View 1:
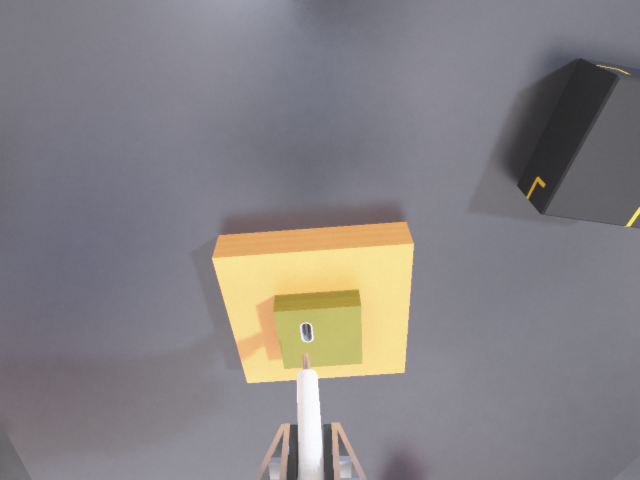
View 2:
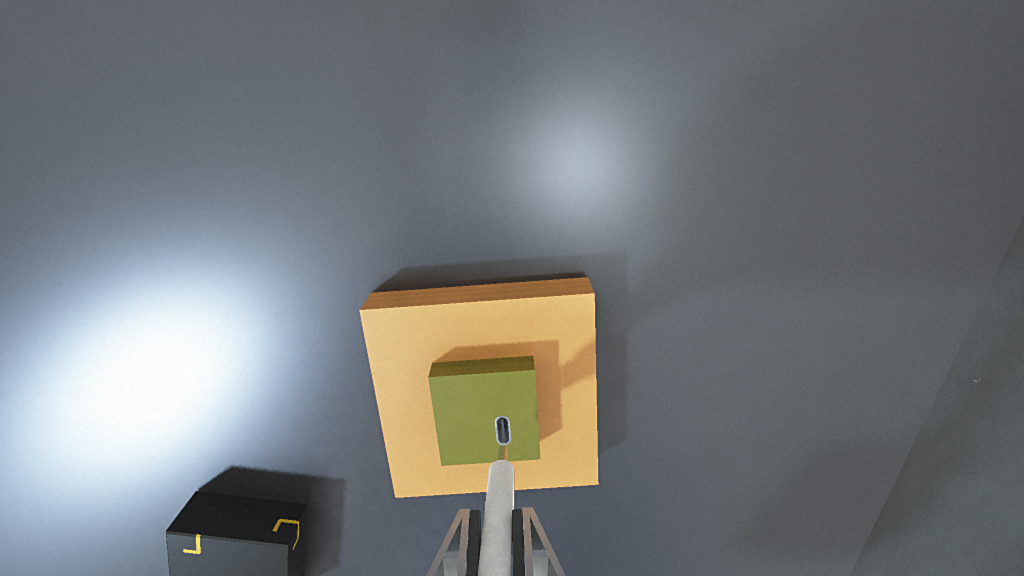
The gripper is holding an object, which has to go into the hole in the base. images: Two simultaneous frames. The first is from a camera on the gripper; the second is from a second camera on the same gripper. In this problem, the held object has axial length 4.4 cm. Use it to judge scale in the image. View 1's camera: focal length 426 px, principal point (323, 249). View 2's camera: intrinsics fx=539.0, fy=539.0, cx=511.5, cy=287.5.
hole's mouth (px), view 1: (306, 332)
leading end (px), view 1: (306, 360)
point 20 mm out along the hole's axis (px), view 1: (306, 381)
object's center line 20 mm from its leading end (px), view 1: (308, 417)
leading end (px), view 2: (503, 457)
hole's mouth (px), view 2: (503, 430)
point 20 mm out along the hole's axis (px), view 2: (502, 478)
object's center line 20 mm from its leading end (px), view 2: (499, 513)
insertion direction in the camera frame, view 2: [-0.01, -0.36, 0.93]
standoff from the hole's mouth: 12.1 mm
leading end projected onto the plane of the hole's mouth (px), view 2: (503, 430)
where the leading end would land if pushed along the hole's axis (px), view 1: (306, 332)
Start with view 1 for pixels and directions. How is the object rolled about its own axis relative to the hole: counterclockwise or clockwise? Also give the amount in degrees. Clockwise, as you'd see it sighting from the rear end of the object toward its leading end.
4° clockwise
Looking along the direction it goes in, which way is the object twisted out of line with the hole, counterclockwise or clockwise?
It's twisted 4° clockwise out of line.
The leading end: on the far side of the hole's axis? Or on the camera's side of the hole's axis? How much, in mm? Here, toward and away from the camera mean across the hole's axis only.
0.1 mm to the far side
